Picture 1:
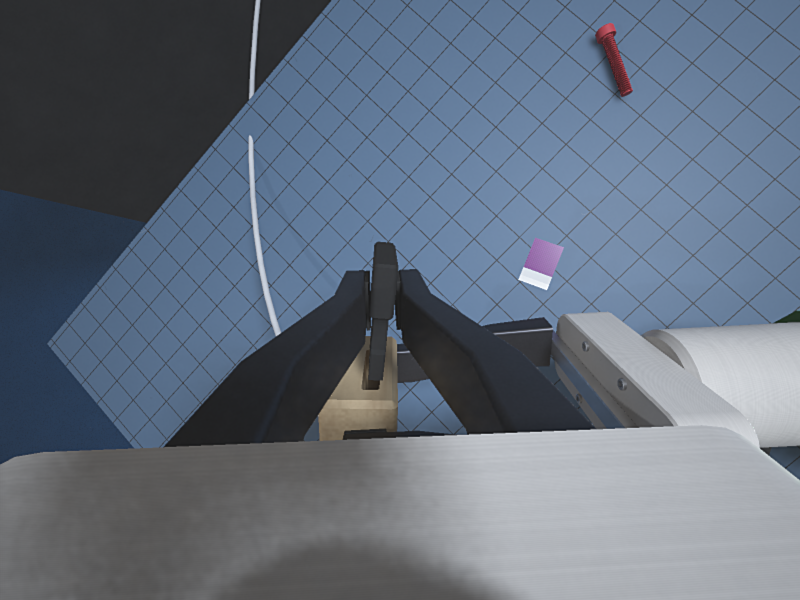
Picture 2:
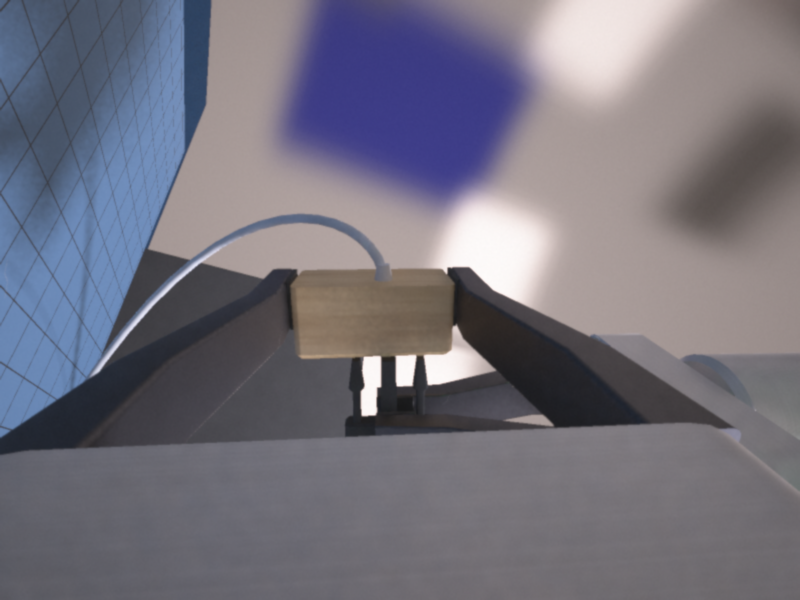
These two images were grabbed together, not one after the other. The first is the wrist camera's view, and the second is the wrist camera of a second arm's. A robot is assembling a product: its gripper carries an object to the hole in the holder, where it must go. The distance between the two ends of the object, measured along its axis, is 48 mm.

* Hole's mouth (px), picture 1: [372, 368]
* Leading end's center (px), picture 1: [375, 361]
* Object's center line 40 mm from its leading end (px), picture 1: [383, 272]
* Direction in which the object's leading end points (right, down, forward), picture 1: [-0.10, 0.93, 0.35]
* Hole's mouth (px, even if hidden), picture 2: [384, 347]
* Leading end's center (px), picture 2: [388, 358]
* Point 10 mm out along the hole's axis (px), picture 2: [384, 369]
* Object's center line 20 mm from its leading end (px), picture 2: [388, 403]
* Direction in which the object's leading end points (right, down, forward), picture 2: [0.00, -0.98, -0.22]
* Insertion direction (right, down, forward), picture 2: [0.00, -0.96, -0.28]
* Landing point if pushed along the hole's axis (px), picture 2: [388, 349]
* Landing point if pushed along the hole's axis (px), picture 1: [375, 370]
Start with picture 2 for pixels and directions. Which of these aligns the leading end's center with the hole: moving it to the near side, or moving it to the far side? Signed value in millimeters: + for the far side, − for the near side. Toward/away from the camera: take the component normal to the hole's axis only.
1.5
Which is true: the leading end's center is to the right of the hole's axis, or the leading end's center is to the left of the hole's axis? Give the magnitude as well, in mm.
Right, 1.6 mm
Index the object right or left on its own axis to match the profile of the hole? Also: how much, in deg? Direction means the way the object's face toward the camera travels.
Right, 2°
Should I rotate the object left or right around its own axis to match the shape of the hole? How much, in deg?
Right, 2°
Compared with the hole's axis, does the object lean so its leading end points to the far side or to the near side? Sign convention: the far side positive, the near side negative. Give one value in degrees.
4
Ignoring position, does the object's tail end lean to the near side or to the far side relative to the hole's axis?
Near side
